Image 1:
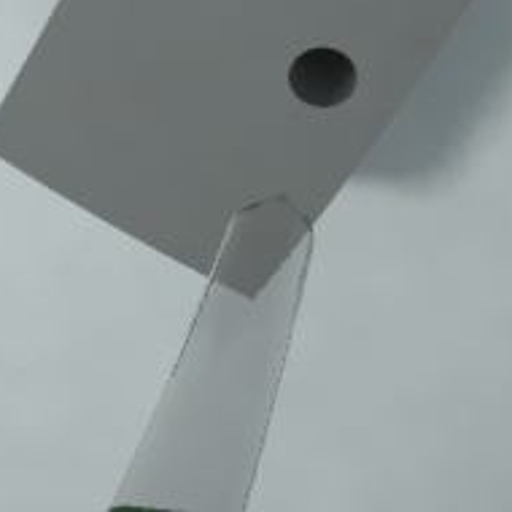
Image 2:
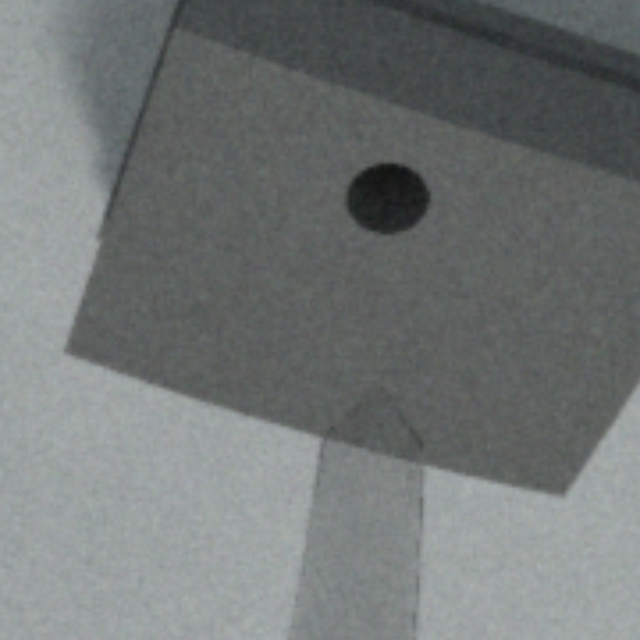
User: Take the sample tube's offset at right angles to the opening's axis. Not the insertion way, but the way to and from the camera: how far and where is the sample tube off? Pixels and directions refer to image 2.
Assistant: 0.7 mm too far from the camera
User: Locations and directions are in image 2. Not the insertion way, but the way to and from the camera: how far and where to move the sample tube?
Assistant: 0.7 mm closer to the camera
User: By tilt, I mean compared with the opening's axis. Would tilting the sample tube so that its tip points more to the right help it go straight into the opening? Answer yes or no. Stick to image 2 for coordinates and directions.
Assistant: no
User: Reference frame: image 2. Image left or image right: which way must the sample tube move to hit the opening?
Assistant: Image right
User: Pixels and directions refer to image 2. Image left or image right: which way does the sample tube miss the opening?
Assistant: Image left
